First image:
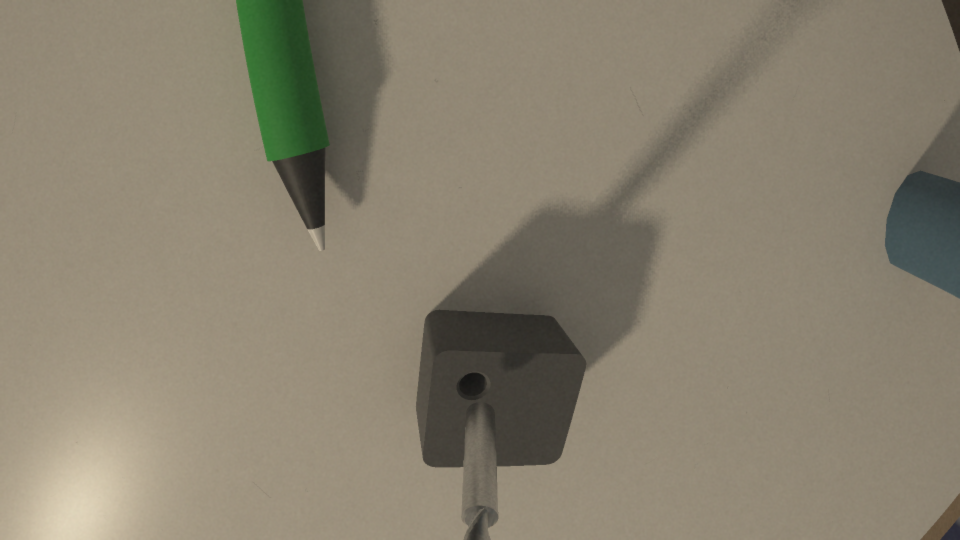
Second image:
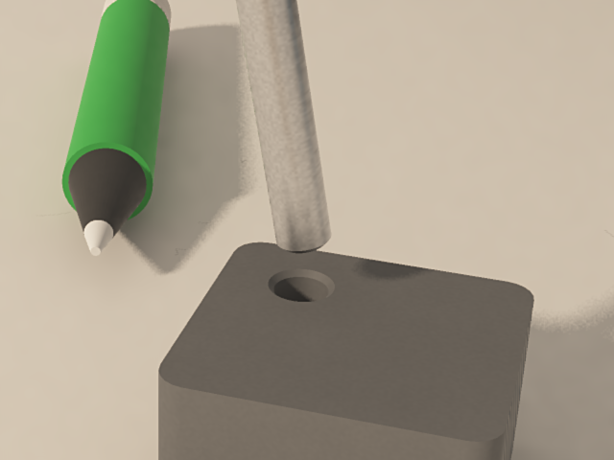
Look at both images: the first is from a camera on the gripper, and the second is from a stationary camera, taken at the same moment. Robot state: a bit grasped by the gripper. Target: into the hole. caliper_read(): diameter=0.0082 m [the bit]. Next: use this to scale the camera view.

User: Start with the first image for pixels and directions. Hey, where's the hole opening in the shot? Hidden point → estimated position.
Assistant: [473, 386]
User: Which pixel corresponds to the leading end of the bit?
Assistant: [480, 412]
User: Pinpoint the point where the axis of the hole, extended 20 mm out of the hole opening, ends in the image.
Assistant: [486, 426]
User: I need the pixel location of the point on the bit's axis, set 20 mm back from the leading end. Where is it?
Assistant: [480, 458]
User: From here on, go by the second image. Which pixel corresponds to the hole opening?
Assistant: [301, 285]
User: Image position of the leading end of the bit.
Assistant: [304, 242]
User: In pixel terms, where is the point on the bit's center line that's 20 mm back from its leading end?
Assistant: [284, 117]
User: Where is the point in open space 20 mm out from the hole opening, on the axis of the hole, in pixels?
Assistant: [308, 165]
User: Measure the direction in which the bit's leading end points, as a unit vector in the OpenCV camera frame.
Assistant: [0.14, 0.88, 0.45]
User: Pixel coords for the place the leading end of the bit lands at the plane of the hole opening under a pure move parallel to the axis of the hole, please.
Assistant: [301, 295]
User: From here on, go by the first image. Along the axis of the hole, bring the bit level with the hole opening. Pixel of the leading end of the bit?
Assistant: [474, 394]
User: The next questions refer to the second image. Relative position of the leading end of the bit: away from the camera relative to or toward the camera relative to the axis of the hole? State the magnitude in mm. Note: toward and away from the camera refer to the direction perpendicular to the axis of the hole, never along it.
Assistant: 3.2 mm toward
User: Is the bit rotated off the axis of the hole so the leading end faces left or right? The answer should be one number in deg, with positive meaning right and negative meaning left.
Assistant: +11
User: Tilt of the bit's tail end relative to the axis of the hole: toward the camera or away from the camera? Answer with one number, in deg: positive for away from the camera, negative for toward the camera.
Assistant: 0
